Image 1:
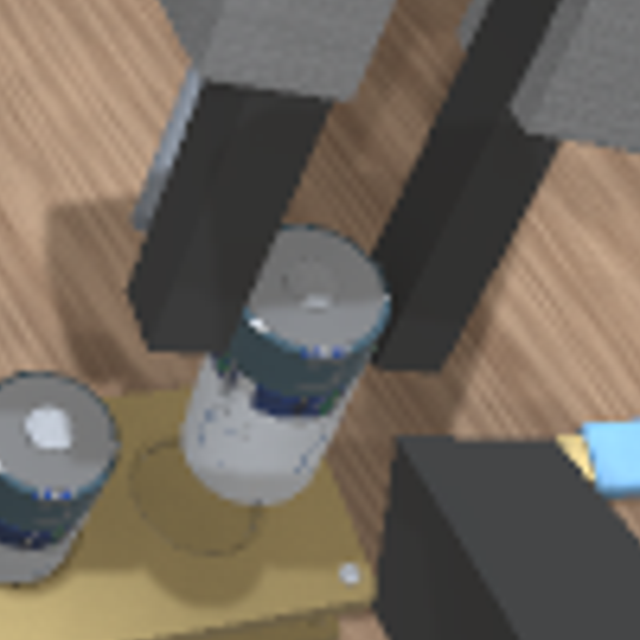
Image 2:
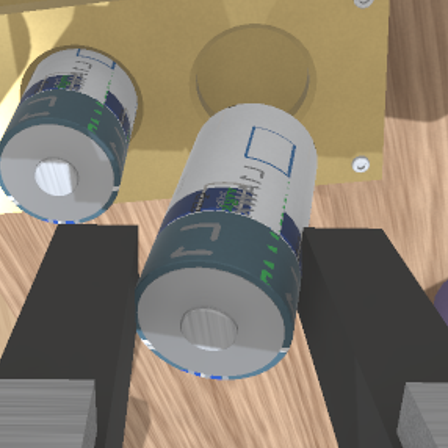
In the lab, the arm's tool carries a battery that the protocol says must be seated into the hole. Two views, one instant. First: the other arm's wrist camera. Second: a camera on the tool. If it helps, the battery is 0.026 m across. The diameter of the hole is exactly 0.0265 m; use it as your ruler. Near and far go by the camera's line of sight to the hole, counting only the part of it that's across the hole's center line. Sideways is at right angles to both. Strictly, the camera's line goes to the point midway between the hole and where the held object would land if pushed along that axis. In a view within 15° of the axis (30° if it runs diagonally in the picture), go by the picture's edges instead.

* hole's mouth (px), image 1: (200, 489)
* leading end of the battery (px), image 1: (250, 444)
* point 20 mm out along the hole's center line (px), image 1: (235, 437)
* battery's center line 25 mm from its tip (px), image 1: (279, 371)
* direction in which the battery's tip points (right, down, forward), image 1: [-0.06, 0.46, 0.89]
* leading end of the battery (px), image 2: (254, 159)
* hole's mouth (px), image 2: (252, 86)
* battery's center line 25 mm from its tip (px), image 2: (235, 230)
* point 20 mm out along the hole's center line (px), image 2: (254, 128)
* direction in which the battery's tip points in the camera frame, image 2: [0.20, -0.63, 0.75]
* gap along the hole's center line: 25.0 mm
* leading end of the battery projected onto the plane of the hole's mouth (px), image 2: (252, 103)
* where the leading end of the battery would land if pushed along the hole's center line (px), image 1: (205, 508)
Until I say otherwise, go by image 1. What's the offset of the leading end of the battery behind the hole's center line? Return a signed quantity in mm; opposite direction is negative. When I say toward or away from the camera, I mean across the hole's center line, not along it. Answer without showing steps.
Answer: -3.2
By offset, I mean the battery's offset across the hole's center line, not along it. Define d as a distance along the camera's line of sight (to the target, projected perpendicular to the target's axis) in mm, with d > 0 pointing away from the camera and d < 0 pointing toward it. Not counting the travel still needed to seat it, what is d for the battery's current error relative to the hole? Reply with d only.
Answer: -3.2
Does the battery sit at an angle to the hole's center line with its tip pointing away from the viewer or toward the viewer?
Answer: away
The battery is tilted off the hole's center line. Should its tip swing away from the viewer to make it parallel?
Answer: no
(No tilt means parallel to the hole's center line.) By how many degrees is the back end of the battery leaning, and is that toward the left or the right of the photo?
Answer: 7°, toward the left.
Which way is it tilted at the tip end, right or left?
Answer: right
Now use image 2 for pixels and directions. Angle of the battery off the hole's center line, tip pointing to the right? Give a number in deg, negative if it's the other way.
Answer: 10
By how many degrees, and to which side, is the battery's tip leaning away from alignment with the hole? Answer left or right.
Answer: 10 degrees, right
